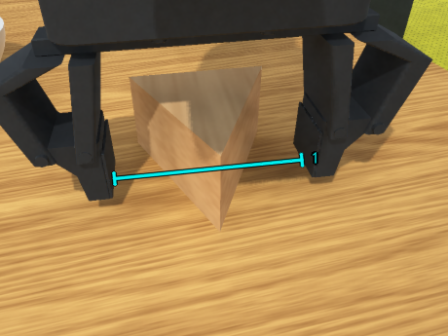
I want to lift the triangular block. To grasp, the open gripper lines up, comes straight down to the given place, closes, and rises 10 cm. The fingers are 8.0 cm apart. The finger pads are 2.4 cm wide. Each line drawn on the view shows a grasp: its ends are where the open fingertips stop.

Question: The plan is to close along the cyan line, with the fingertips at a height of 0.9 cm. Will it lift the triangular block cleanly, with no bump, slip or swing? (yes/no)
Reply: yes
